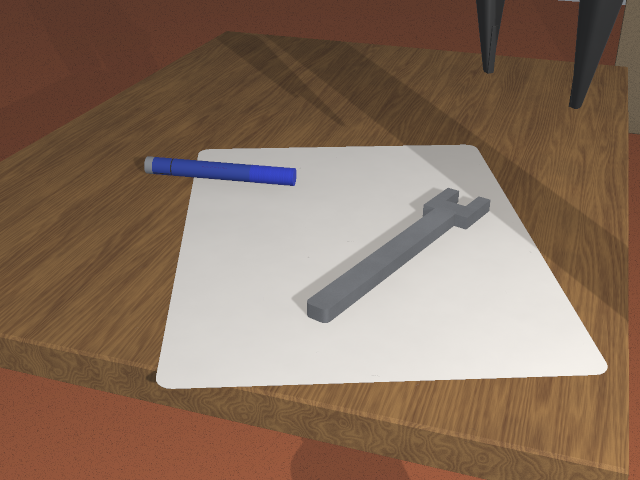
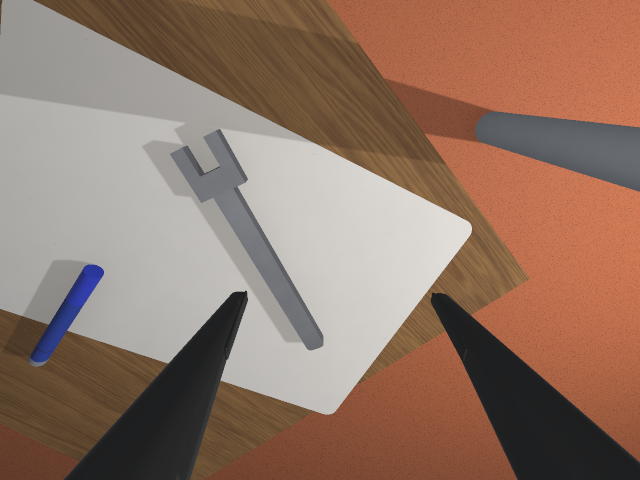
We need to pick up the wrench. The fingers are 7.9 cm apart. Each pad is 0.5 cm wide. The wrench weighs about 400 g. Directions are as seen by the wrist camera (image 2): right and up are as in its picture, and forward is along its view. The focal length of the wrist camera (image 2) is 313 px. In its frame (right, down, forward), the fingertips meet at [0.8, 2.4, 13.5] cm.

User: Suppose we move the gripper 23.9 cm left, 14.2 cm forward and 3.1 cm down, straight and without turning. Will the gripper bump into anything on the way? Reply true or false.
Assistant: false

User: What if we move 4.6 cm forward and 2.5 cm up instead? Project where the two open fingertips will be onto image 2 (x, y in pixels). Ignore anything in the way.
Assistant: [266, 238] and [403, 240]

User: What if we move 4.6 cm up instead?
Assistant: [247, 189] and [431, 191]

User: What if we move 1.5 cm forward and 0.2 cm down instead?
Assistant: [254, 294] and [420, 295]

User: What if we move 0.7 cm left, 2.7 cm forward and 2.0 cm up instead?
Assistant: [245, 248] and [398, 249]

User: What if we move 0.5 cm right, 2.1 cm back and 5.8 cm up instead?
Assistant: [248, 144] and [465, 147]

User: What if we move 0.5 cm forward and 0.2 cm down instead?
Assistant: [250, 299] and [427, 300]

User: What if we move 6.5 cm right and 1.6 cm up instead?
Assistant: [399, 257] and [582, 259]

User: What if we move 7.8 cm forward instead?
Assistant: [274, 275] and [390, 276]
